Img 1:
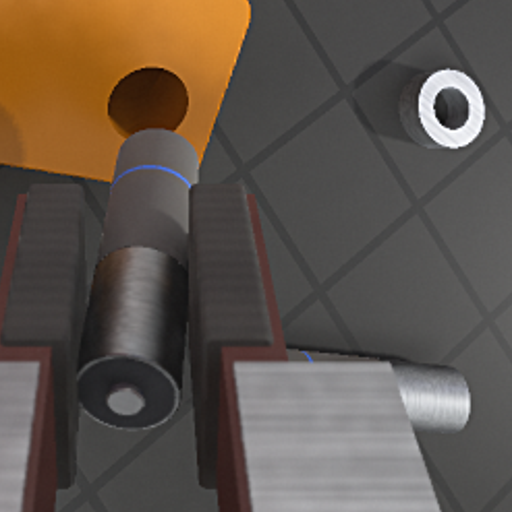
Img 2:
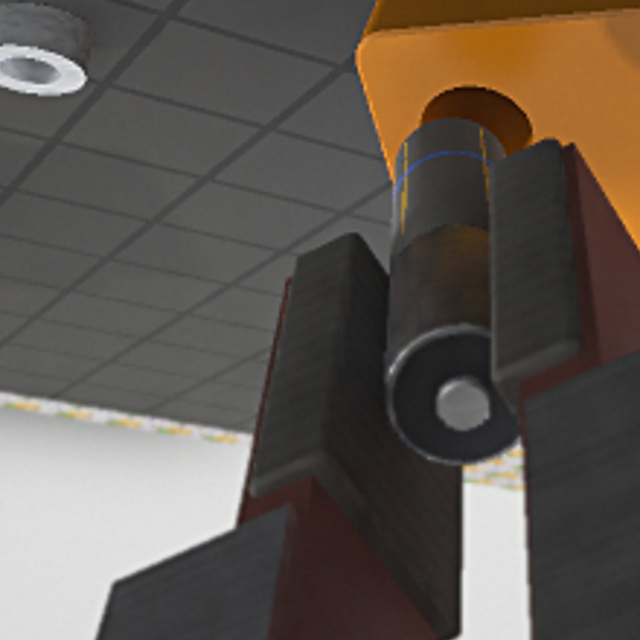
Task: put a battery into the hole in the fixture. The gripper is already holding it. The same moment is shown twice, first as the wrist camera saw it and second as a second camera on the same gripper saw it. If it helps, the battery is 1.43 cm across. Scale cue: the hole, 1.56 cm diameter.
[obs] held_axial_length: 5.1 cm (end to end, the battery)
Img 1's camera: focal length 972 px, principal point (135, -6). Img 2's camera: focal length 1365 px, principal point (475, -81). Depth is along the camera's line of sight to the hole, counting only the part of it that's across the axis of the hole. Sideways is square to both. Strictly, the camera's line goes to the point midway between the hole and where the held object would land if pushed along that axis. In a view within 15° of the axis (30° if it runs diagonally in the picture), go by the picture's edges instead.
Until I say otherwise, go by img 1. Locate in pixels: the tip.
(158, 160)
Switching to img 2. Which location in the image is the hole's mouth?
(476, 132)
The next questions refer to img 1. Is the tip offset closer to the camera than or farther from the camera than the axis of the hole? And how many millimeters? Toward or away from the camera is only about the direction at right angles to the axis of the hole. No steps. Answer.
3.4 mm farther
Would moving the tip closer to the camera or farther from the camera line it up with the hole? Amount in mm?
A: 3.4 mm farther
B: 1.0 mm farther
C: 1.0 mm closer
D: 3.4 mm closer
D
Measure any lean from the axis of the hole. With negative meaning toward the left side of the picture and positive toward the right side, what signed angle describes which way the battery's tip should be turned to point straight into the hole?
-20°
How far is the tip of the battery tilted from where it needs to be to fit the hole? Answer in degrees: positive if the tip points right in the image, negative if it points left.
+20°
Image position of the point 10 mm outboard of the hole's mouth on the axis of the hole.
(161, 129)
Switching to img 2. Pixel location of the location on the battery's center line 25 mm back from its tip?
(456, 265)
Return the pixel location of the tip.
(451, 169)
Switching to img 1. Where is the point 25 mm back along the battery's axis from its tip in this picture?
(144, 260)
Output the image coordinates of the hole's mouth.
(148, 105)
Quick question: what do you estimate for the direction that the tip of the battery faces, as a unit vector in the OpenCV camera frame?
[0.10, -0.46, 0.88]
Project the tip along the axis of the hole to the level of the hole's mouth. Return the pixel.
(141, 127)
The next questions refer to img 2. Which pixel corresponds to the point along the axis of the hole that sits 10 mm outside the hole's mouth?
(463, 181)
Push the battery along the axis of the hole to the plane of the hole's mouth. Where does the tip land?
(469, 105)
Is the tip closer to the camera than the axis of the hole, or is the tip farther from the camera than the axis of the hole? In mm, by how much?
4.2 mm closer
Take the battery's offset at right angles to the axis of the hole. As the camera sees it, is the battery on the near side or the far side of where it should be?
the near side
